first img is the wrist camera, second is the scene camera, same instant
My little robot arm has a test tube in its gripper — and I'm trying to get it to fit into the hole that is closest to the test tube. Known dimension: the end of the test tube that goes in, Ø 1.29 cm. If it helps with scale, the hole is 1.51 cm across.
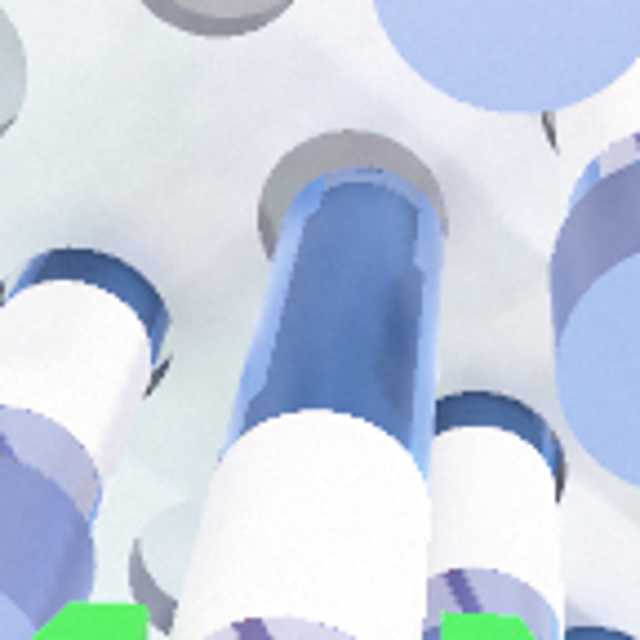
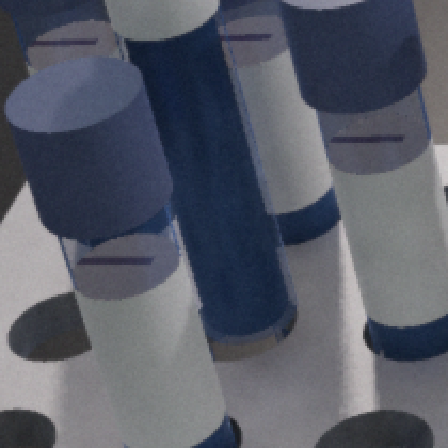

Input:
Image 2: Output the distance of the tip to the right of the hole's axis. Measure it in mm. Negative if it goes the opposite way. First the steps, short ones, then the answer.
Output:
Tip at (249, 317), hole at (239, 325)
Gap along the axis ≈ 1.1 mm
Pushed straight in, it lands at (251, 323)
Its miss has a component of 11.7 px to the right
Scale that way ≈ 7.86 px/mm
Offset = 11.7 / 7.86 = 1.5 mm
So: +1.5
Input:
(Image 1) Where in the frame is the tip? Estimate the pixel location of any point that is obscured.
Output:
(363, 240)
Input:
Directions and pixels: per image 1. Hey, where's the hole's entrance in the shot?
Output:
(352, 220)
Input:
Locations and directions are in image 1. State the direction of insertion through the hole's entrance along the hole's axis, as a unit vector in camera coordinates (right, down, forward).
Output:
[-0.01, -0.41, 0.91]
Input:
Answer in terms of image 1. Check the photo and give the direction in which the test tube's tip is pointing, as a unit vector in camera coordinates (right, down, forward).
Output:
[-0.01, -0.41, 0.91]
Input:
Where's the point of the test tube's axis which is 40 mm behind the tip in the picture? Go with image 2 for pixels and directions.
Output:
(177, 55)
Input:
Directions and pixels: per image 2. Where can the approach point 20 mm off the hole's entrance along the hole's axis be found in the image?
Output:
(204, 199)
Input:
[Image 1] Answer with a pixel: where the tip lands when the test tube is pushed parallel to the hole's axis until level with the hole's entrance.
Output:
(363, 235)
